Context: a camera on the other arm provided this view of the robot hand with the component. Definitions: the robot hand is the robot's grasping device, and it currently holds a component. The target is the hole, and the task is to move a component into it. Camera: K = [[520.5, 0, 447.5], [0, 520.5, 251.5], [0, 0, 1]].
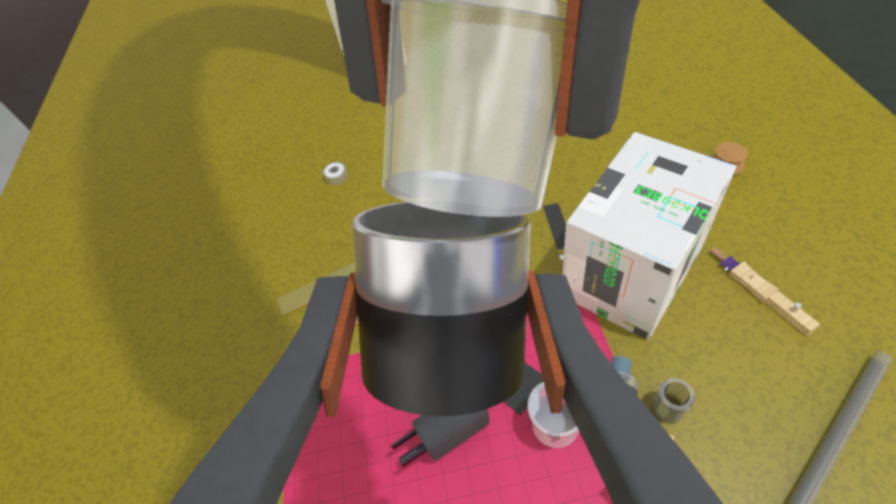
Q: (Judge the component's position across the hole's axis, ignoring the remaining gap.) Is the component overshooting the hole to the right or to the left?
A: right
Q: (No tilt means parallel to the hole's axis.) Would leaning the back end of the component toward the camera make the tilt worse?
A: Yes
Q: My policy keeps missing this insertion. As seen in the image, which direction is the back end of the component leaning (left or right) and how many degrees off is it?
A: Right, 7 degrees
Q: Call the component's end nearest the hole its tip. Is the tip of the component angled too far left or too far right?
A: Too far left
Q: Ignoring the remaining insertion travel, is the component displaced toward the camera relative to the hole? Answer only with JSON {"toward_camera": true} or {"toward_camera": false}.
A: {"toward_camera": true}
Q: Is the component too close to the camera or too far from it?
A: Too close
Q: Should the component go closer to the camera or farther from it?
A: Farther
